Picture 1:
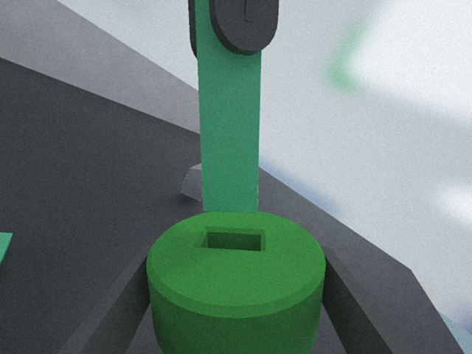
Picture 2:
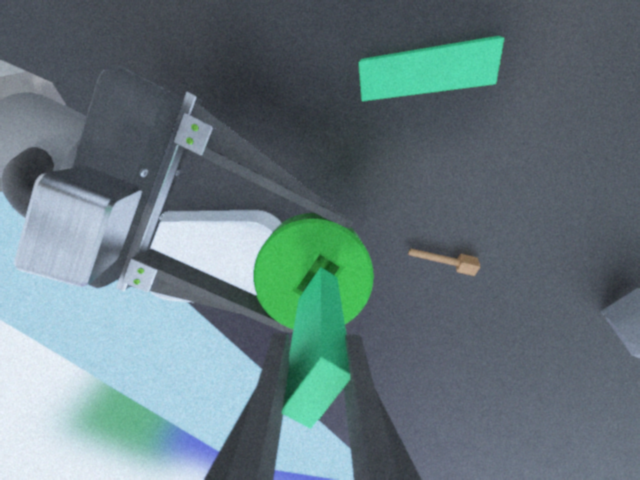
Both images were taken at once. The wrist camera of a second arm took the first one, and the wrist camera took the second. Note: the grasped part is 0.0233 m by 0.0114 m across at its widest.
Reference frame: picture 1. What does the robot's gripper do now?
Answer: It's lined up and straight, so slide it straight in.

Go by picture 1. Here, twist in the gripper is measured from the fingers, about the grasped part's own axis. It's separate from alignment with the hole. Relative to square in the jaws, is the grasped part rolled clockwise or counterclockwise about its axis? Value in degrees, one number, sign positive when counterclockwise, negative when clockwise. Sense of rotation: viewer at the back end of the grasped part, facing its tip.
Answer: -32.0

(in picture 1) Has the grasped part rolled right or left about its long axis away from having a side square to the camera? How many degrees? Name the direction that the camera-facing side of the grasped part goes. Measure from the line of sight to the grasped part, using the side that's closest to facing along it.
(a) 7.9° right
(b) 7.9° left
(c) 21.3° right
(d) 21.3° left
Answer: b
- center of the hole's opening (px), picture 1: [231, 237]
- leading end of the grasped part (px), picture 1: [231, 207]
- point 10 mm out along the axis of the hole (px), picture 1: [231, 217]
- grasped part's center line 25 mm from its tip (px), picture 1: [231, 152]
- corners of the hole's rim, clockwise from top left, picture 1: [207, 228], [261, 231], [261, 248], [198, 244]
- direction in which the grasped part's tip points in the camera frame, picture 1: [0.00, 0.97, 0.24]
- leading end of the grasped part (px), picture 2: [317, 288]
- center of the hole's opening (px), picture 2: [318, 278]
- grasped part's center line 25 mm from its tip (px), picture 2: [317, 308]
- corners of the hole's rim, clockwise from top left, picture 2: [319, 254], [340, 267], [316, 301], [296, 289]
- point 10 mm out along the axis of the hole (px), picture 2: [317, 284]
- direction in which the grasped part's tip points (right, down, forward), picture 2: [0.00, -0.23, 0.97]
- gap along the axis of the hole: 15 mm
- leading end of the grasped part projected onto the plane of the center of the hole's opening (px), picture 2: [318, 278]
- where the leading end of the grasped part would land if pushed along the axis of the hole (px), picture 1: [231, 237]
